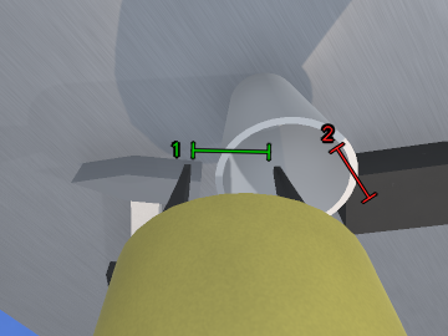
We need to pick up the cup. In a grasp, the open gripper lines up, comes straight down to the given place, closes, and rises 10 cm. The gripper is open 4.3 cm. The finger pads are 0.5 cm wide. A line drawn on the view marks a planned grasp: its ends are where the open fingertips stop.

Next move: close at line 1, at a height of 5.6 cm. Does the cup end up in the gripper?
Yes
